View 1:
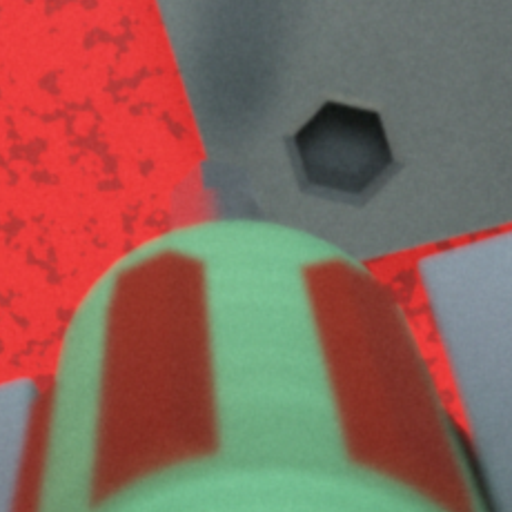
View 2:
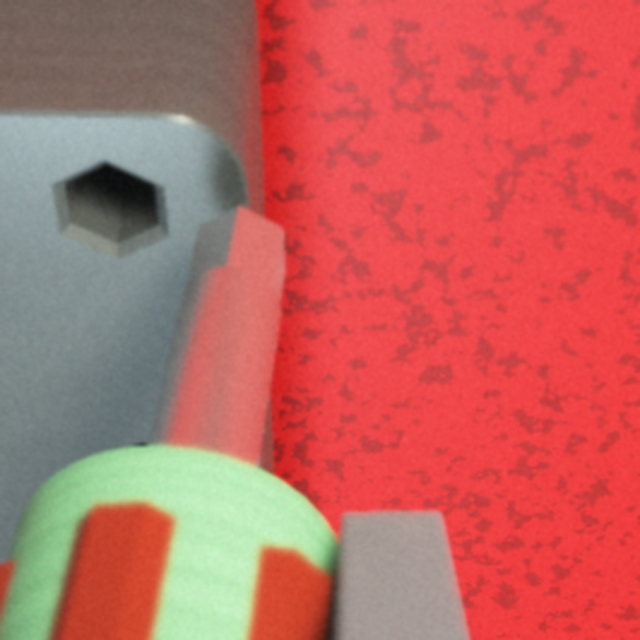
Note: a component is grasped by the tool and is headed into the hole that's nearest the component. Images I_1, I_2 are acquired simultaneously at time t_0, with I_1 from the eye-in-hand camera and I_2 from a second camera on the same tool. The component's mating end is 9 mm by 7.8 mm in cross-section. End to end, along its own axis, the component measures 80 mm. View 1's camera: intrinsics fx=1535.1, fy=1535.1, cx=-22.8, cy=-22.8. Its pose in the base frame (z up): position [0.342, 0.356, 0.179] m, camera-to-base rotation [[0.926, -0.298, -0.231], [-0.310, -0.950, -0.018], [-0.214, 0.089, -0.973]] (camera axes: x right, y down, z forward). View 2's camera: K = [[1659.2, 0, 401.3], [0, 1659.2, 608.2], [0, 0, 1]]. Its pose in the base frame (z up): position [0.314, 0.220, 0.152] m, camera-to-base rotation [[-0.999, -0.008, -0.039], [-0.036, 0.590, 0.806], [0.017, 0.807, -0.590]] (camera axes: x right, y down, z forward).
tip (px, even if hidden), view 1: (216, 200)
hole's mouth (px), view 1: (343, 149)
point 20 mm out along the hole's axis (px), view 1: (347, 196)
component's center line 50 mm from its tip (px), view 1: (244, 445)
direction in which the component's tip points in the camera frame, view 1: [0.12, -0.17, 0.98]
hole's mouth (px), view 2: (111, 211)
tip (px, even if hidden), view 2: (243, 243)
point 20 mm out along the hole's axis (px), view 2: (91, 361)
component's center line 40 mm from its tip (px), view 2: (186, 545)
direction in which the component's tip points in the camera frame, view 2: [0.05, -0.73, 0.68]
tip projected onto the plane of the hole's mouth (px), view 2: (245, 209)
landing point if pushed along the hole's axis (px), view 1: (219, 189)

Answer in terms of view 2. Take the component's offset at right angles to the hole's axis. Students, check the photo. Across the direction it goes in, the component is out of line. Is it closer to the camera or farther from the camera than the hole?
Closer

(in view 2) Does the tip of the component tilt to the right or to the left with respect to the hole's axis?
right

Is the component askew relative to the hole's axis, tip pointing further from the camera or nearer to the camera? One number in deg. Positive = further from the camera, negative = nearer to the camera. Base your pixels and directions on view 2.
6

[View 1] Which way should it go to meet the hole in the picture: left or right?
Right
